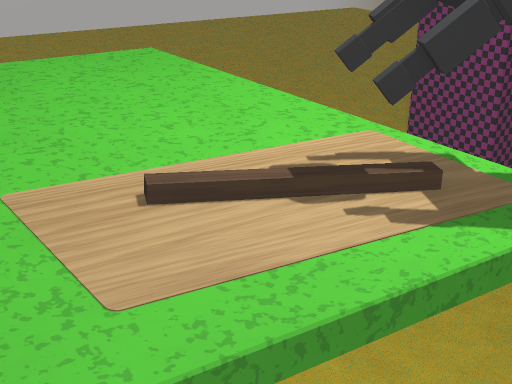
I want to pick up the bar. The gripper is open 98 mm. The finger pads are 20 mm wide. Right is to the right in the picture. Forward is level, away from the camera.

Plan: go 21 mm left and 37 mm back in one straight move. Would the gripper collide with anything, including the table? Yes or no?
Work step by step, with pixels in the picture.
Path of the gripper's tip: (361, 75) to (339, 86)
Height above the table: 84 mm to 84 mm
Nothing is in the way.
Answer: No
